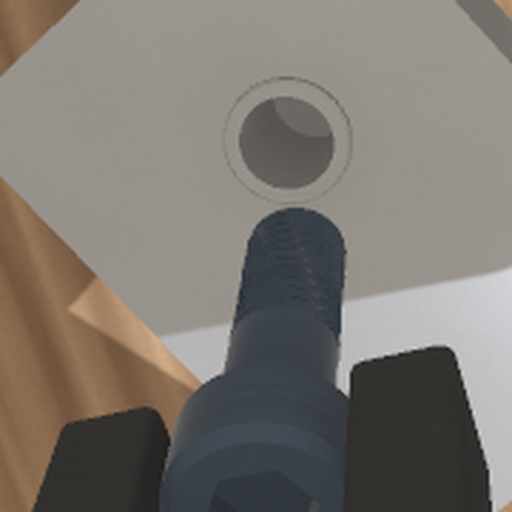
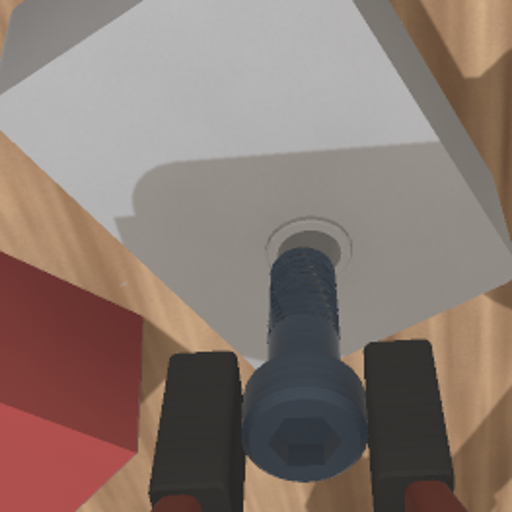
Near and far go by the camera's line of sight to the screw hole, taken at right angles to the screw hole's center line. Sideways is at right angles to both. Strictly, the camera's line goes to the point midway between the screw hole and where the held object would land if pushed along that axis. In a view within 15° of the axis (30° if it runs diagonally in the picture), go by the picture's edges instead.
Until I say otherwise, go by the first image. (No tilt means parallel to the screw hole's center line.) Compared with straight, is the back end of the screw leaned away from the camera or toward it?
Away from the camera
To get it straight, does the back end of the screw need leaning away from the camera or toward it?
Toward the camera
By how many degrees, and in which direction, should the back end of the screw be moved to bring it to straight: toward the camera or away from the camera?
7°, toward the camera
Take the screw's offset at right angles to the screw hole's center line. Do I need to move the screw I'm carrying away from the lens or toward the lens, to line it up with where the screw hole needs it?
I need to move it toward the lens.
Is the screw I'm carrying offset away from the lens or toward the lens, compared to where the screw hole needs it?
It's offset away from the lens.
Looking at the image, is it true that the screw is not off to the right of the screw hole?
No
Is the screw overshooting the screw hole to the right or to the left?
right
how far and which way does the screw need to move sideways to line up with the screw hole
7.2 mm left
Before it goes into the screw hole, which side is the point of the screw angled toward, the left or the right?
It's angled toward the left.
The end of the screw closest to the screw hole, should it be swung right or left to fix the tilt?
It should be swung right.
